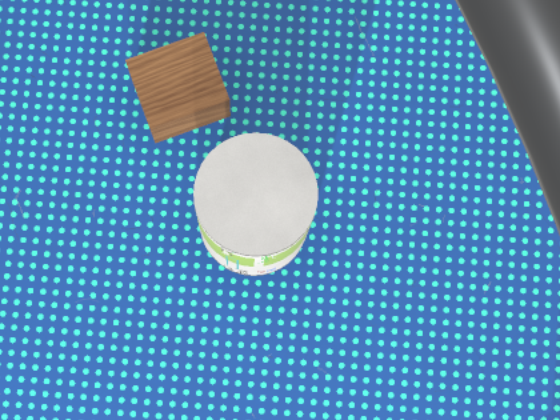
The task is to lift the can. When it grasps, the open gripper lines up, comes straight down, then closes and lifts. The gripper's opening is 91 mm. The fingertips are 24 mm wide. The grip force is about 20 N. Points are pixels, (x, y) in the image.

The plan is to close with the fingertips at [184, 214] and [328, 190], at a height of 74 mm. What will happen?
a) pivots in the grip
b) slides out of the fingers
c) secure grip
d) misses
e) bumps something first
c
